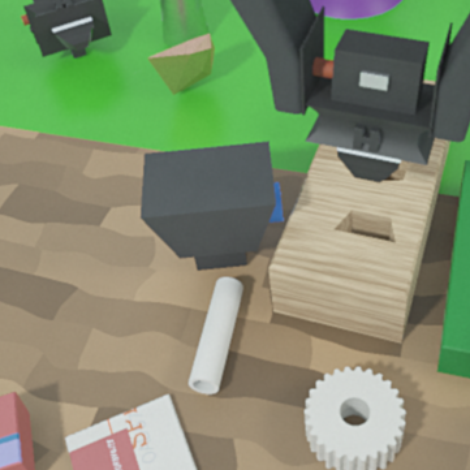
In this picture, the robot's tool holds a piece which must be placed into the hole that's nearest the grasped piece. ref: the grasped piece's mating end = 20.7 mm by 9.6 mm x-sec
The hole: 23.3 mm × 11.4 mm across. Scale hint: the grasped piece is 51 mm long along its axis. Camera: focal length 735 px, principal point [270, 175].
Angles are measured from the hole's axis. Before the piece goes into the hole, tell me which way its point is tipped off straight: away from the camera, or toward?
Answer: Toward
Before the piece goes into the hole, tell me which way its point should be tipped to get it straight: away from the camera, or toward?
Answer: Away
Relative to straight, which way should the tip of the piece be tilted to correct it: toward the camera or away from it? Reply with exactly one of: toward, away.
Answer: away
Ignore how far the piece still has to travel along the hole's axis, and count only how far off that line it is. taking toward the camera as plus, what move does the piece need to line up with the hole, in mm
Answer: -2.5 mm
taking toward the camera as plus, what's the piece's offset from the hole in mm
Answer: +2.5 mm
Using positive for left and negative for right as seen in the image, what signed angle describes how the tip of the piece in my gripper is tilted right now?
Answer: 2.7°
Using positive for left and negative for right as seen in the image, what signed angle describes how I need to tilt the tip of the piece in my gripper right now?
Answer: -2.7°
